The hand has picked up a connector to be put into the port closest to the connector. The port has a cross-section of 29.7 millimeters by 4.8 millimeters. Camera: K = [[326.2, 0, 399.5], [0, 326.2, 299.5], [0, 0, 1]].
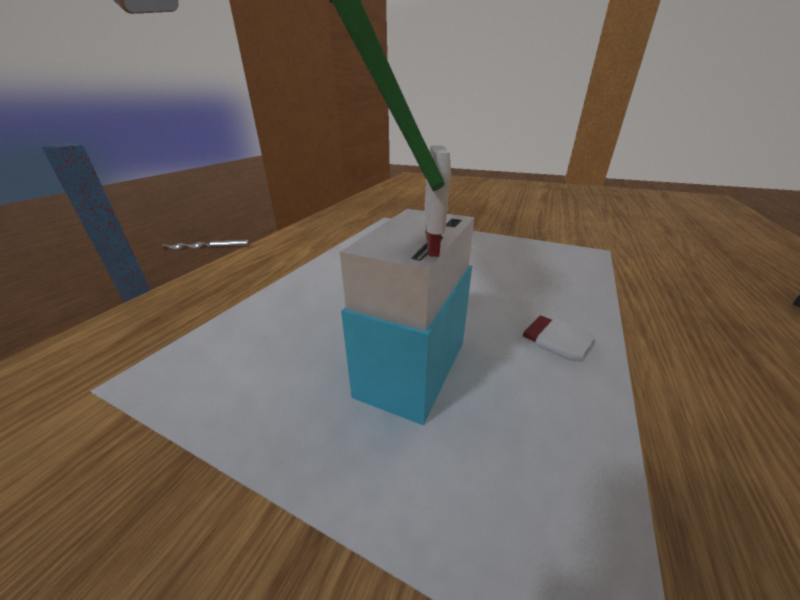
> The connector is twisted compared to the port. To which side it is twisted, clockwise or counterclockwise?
Counterclockwise

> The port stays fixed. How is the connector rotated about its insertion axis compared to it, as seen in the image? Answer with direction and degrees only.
counterclockwise 24 degrees

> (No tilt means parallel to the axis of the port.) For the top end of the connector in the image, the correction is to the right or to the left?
left

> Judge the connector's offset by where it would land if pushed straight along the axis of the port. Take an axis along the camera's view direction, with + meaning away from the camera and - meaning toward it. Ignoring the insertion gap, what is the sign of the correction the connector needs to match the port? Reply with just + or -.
-

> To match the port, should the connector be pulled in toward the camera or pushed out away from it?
Pulled in

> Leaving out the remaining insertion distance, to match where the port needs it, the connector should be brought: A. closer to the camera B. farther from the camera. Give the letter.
A

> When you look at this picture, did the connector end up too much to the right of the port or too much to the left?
right
